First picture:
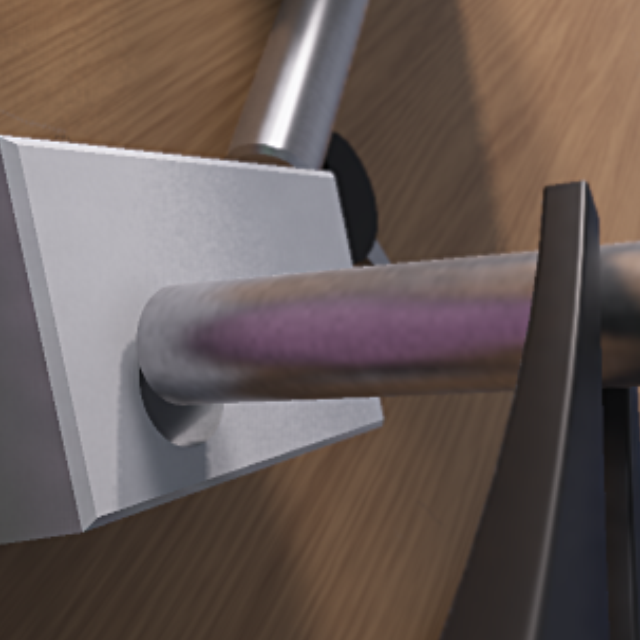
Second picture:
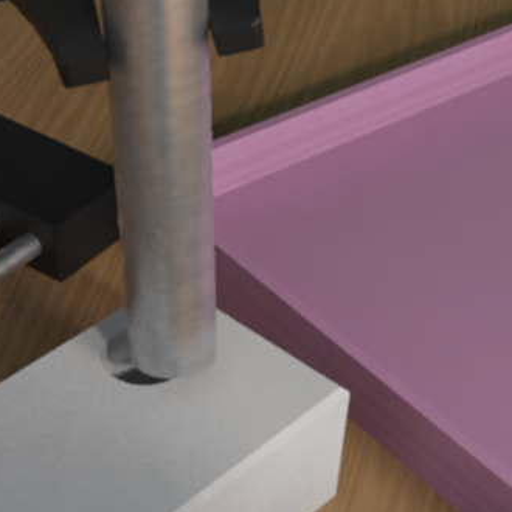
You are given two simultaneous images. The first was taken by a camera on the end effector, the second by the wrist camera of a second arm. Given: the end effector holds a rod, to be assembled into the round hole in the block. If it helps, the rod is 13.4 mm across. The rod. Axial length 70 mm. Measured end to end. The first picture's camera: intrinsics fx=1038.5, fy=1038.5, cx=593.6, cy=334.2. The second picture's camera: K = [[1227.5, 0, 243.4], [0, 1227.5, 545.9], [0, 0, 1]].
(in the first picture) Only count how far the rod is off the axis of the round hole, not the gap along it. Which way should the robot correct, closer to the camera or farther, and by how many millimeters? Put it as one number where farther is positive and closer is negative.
+1.6 mm

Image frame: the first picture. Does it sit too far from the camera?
No.

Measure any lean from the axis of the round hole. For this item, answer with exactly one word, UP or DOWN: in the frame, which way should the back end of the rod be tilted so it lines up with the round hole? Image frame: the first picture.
UP

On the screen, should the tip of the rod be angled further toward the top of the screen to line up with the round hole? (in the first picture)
No

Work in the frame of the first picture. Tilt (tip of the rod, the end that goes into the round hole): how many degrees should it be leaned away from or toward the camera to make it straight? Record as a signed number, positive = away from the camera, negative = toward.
-3°

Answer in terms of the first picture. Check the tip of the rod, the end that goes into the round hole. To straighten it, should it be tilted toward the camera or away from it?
Toward the camera
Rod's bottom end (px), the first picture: (182, 344)
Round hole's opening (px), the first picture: (184, 386)
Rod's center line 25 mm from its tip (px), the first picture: (377, 331)
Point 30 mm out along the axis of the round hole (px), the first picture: (420, 341)
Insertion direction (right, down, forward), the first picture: [-0.94, 0.17, 0.30]
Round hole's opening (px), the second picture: (144, 355)
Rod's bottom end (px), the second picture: (173, 353)
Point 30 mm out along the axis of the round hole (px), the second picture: (139, 188)
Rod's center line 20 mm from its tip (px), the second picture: (167, 235)
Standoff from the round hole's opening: 2.3 mm
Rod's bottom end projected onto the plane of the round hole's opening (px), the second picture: (173, 364)
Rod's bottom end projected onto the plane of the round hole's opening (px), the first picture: (165, 348)

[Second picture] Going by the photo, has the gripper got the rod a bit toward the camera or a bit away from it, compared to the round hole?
A bit toward the camera, 2.2 mm.

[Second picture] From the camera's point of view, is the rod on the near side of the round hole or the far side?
The near side.
